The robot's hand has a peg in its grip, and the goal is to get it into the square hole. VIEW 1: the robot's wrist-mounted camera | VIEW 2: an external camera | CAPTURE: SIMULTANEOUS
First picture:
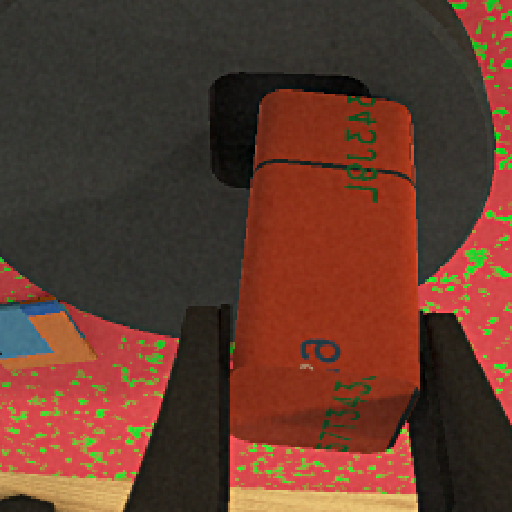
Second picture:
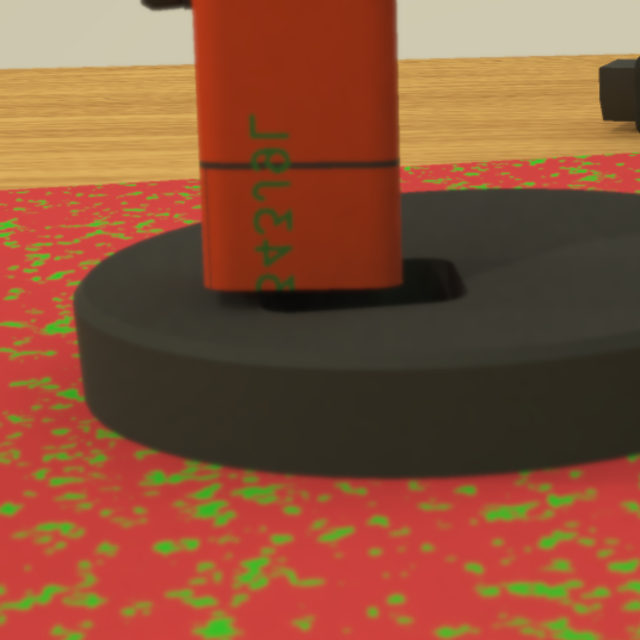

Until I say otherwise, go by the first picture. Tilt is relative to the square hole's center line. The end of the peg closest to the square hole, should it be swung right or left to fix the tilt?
It should be swung left.
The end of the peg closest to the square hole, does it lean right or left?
It leans right.
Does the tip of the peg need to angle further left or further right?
Further left
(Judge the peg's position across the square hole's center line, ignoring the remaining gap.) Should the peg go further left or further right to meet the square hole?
left
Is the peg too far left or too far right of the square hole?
right
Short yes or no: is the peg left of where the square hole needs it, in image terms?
No
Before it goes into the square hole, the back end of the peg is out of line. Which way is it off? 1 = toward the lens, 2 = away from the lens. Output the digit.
2
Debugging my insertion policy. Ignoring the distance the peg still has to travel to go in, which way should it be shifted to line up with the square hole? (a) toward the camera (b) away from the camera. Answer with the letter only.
a
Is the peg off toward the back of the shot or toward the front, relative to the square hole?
Toward the back
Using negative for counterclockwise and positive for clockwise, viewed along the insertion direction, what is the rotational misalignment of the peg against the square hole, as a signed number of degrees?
+2°
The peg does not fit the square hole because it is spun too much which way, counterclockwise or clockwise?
clockwise
